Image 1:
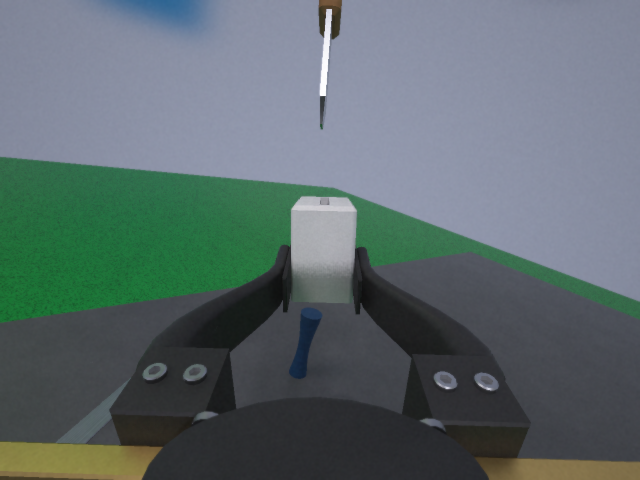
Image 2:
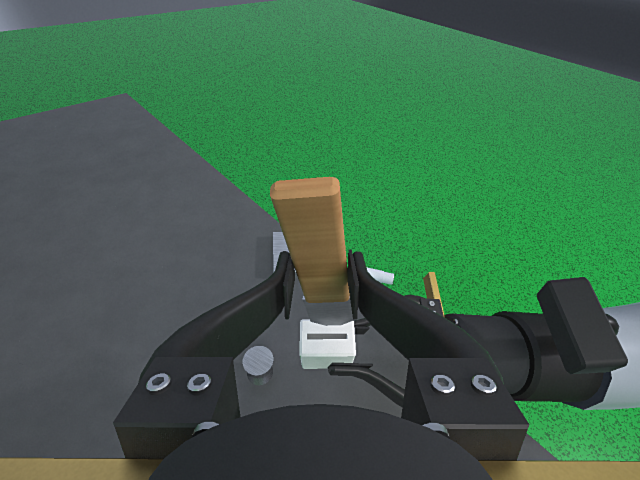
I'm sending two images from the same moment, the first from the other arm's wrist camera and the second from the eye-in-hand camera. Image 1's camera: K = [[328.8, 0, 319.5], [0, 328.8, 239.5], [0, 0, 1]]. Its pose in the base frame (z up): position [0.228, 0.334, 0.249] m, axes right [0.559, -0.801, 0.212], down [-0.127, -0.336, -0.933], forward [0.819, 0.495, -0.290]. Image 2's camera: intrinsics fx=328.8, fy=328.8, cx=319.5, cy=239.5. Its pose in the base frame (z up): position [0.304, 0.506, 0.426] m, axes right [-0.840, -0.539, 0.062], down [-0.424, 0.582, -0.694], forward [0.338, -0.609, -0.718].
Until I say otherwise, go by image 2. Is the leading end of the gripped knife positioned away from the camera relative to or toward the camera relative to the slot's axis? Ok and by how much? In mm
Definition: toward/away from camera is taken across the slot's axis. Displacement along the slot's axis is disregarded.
toward, 2 mm
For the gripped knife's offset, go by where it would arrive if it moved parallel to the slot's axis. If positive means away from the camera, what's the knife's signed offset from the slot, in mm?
-2 mm
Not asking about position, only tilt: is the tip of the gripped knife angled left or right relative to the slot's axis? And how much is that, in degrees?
right, 7 degrees
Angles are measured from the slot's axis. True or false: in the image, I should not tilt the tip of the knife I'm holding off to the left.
False
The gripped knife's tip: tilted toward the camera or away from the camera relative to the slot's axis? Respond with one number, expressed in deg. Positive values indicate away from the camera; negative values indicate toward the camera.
-3
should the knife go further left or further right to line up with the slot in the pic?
further left
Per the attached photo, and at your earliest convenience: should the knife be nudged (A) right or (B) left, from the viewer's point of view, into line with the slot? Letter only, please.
B
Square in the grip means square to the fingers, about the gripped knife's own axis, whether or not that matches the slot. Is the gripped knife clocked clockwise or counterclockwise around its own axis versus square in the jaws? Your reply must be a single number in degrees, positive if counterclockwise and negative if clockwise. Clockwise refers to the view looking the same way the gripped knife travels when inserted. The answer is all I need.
0
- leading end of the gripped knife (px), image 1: (321, 126)
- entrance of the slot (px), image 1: (324, 200)
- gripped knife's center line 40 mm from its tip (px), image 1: (329, 19)
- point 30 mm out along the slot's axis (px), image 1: (326, 127)
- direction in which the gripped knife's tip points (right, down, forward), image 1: [-0.08, 0.99, 0.12]
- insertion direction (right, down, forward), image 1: [-0.02, 0.97, 0.23]
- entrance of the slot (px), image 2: (327, 336)
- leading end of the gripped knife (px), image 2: (333, 324)
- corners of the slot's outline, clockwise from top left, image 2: (306, 333), (347, 333), (347, 339), (306, 339)
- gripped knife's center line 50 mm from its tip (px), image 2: (324, 284)
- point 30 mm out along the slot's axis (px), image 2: (327, 321)
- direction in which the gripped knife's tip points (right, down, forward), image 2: [0.11, 0.59, 0.80]
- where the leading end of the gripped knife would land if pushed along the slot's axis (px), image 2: (332, 339)
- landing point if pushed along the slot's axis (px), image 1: (319, 201)
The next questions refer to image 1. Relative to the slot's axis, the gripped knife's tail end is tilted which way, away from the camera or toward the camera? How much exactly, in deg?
away, 6 degrees
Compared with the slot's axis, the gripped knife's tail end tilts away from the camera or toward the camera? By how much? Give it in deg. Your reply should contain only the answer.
away, 6 degrees
